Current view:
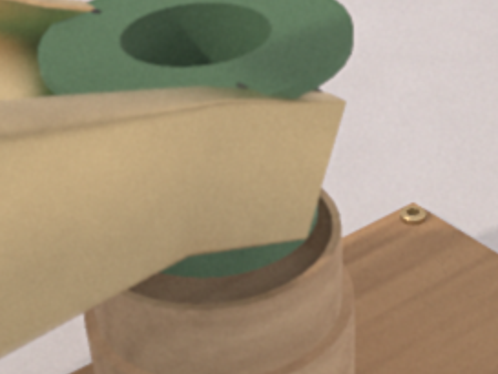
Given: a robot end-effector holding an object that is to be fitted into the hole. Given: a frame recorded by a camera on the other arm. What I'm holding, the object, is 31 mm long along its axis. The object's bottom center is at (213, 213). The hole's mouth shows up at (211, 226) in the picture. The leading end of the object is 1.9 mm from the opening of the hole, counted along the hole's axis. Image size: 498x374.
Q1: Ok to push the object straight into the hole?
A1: Yes. It's lined up and straight, so push it straight in.

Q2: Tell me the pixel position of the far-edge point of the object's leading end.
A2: (208, 160)

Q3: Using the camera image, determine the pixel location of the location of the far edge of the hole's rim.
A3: (205, 163)

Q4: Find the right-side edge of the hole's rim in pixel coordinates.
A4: (331, 214)

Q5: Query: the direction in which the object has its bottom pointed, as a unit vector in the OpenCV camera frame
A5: [0.07, 0.82, 0.57]

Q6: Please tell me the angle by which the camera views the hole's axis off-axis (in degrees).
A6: 55°

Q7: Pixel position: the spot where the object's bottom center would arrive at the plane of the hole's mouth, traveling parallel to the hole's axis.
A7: (214, 223)

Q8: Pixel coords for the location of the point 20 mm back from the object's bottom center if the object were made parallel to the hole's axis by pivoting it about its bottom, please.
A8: (202, 103)
